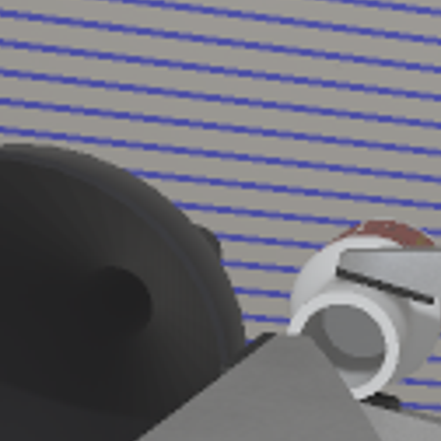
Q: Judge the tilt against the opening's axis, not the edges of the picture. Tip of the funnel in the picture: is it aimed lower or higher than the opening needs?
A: higher

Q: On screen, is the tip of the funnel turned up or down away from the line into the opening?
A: up

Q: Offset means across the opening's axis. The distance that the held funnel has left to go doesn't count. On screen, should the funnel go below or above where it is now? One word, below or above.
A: below

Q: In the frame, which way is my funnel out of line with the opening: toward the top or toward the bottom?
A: top

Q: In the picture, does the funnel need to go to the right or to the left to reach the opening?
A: It needs to go to the right.

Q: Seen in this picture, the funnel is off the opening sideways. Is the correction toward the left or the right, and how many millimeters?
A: Toward the right, 19.7 mm

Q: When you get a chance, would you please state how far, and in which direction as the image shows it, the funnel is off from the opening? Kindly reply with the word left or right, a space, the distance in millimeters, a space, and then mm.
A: left 19.7 mm
